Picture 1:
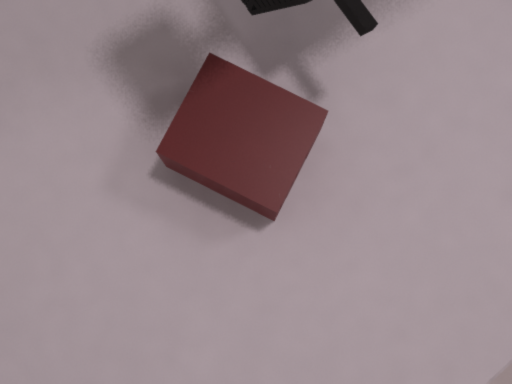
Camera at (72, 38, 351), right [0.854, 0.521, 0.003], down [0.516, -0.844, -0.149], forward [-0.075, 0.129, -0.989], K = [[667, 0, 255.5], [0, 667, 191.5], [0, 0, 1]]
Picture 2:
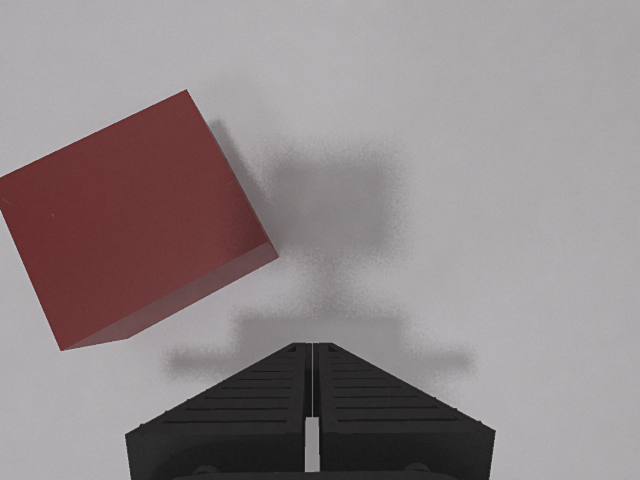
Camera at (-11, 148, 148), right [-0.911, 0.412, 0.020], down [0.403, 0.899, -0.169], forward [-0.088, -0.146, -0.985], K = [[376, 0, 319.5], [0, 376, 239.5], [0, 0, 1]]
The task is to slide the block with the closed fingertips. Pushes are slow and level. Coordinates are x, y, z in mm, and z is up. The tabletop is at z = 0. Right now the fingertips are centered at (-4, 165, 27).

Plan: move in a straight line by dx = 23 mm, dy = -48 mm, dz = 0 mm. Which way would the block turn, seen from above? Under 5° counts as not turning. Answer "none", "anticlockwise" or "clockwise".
none

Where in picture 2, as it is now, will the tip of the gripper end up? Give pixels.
(187, 255)
